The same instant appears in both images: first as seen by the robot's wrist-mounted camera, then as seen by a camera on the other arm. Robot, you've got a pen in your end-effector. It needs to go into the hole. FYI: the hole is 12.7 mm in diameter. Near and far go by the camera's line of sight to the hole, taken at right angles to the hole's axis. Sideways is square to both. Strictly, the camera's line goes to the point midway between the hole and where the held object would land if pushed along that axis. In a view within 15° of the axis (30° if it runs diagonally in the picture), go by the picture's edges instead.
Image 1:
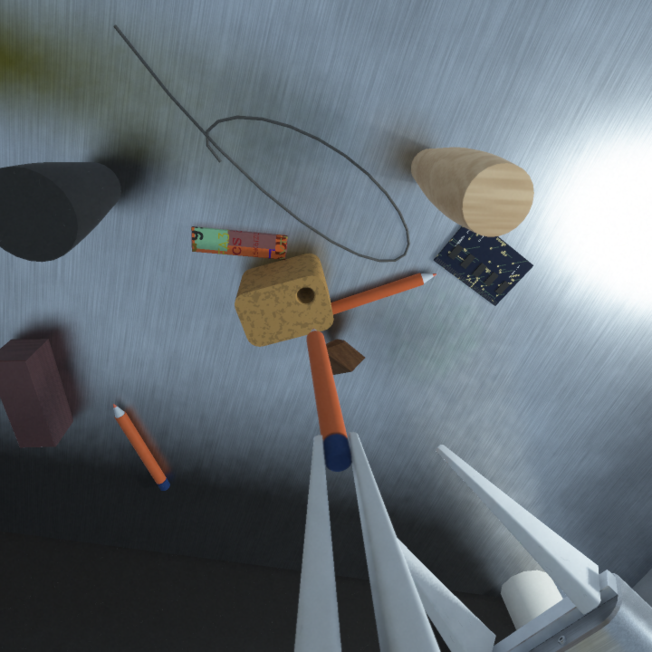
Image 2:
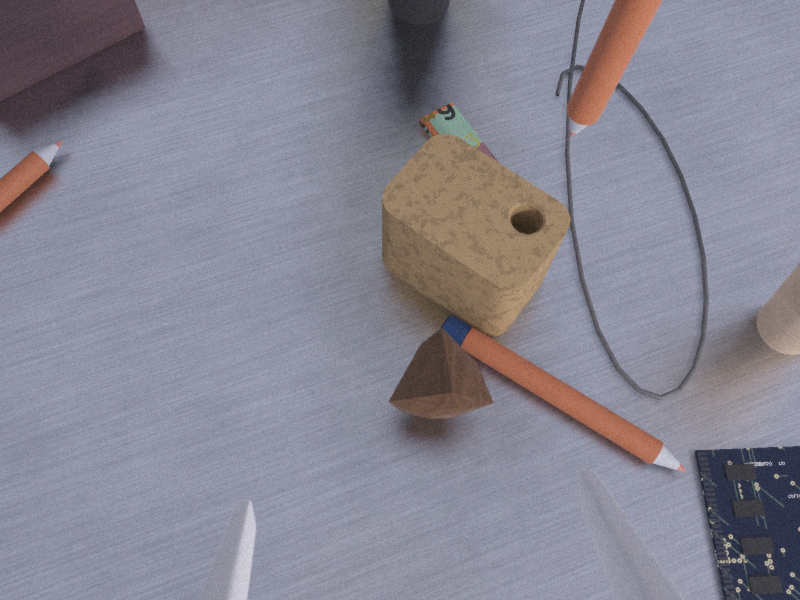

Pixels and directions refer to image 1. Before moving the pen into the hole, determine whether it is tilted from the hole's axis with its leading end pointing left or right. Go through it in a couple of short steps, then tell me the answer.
Leading end at (313,329)
50 mm back along its center line: (321,373)
If it were straight, that would be at (317,375)
The difference has a component of 4.5 px right
At about 2.01 px/mm, that's 4.5 / 2.01 = 2.2 mm
Its back end leans asin(2.2 / 50) = 3° that way, so its leading end points left
Answer: Left
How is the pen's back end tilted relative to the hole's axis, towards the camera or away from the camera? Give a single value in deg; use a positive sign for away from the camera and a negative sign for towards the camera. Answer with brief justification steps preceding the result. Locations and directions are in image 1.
If it were straight, the pen would be seen about 28° from end-on
It's seen about 27° from end-on
Its back end leans 28 - 27 = 1° towards the camera, so its leading end points away from the camera
Answer: -1
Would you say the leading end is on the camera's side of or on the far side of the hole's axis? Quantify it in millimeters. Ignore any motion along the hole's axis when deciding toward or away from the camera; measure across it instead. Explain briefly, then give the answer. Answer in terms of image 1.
Image 1: leading end at (313,329), hole at (305,296)
Image 2: leading end at (571,135), hole at (527,218)
Let g be the gap along the axis, d the offset away from image 1's camera, and s the offset to the right in image 1
s ≈ 3.4 mm
In image 1 it looks 20.0 mm out along the axis: 0.4 g + 0.92 d - 0.01 s = 20.0
In image 2 it looks 28.8 mm out along the axis: 0.52 g - 0.76 d - 0.39 s = 28.8
Solving: g = 54.9 mm, d = -2.1 mm
Answer: Camera's side, 2.1 mm
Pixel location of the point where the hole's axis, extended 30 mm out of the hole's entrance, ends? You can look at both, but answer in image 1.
(306,314)
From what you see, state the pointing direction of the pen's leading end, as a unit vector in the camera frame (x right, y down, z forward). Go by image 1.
[-0.11, -0.44, 0.89]
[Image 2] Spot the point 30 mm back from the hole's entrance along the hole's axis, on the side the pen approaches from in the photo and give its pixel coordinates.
(543,175)
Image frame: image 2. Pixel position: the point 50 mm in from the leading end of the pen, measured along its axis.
(628,20)
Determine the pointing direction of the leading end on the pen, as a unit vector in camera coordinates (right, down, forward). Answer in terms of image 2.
[-0.07, 0.37, 0.92]
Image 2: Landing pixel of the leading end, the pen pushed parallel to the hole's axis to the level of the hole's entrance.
(537,221)
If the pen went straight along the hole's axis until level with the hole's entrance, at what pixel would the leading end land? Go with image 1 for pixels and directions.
(310,293)
